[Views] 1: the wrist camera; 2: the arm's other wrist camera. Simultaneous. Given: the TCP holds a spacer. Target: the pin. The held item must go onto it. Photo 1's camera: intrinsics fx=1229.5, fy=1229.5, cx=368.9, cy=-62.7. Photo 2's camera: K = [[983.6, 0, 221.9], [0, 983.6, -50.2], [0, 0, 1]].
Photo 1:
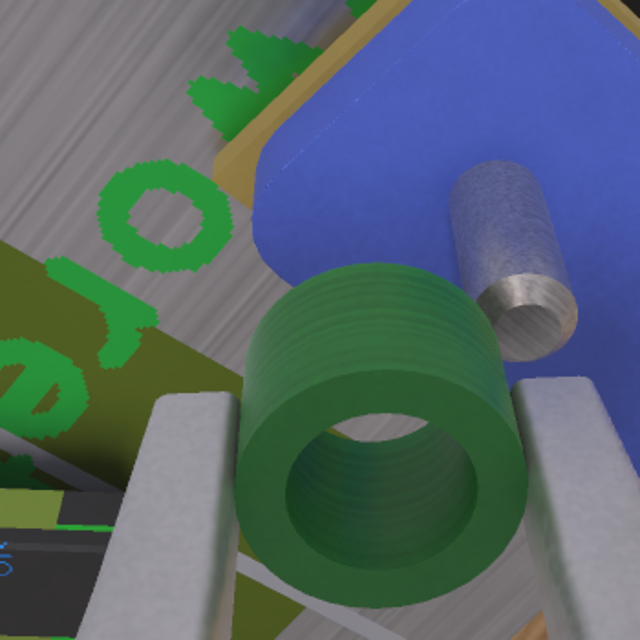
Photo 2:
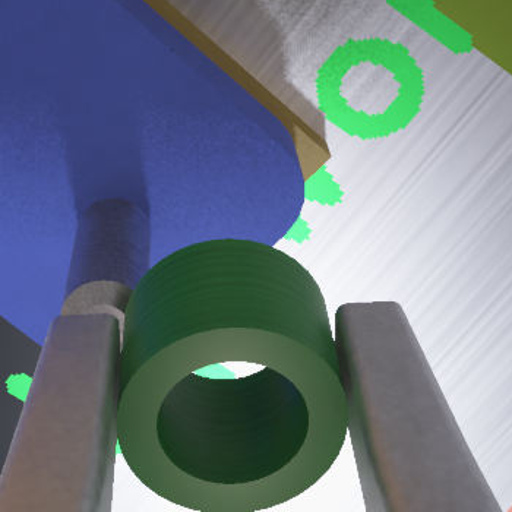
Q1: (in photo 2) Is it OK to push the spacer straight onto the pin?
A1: Not yet. Tilt the spacer's back end 4 degrees nearer to the camera, pivoting on its leading end. Move the spacer 14.6 mm to the left and 2.5 mm further from the camera. Then push it straight on.
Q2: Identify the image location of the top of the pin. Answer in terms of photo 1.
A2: [527, 332]
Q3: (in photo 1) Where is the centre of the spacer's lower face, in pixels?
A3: [373, 372]
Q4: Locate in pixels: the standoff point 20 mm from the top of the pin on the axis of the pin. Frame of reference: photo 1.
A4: [567, 500]
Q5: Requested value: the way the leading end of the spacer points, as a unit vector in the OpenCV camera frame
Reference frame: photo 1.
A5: [-0.04, -0.31, 0.95]
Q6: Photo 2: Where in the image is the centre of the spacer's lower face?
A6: [226, 324]
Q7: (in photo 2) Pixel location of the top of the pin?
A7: [102, 328]
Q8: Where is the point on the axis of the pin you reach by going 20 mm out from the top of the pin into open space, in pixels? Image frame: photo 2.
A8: [87, 453]
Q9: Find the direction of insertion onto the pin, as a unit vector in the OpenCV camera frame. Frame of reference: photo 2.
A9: [-0.04, -0.25, 0.97]
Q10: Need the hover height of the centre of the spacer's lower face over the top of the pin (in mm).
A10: 2.7 mm
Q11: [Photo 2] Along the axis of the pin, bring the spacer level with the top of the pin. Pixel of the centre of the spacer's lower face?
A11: [225, 310]
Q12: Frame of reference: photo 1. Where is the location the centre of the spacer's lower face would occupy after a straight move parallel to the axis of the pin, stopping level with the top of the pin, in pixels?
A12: [372, 352]
